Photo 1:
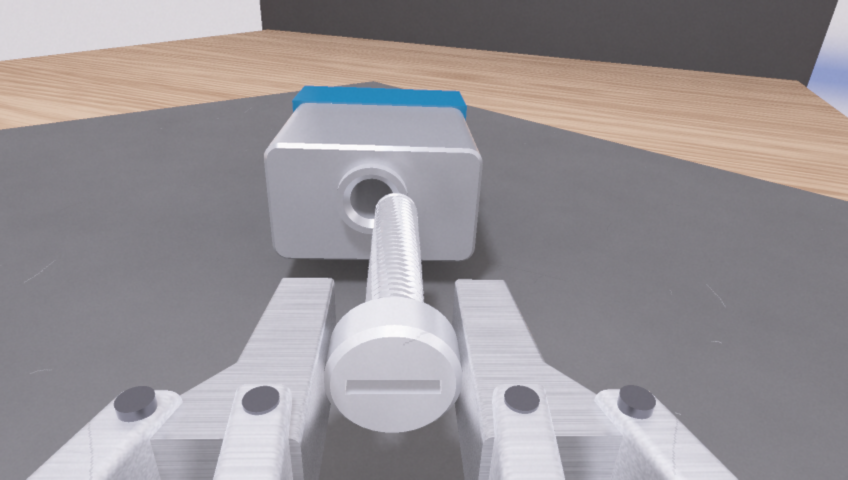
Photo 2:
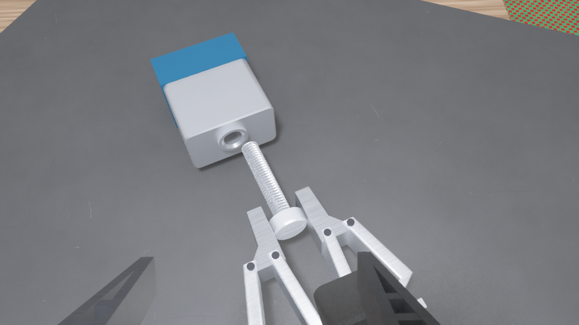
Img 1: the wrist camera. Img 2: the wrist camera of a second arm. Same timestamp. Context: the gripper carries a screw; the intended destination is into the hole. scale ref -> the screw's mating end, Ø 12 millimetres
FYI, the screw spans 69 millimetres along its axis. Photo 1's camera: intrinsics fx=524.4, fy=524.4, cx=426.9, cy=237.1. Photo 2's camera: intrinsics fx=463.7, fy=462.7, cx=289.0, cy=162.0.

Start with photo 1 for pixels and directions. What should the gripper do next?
Shift the screw 7.1 mm left and 2.4 mm to the far side. Then push it straight in.
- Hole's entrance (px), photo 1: (371, 202)
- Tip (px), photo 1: (396, 212)
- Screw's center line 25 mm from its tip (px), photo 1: (395, 255)
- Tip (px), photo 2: (249, 146)
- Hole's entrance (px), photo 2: (233, 140)
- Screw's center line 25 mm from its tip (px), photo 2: (263, 174)
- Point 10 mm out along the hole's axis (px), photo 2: (238, 150)
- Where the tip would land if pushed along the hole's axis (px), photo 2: (243, 134)
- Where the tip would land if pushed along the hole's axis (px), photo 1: (396, 196)
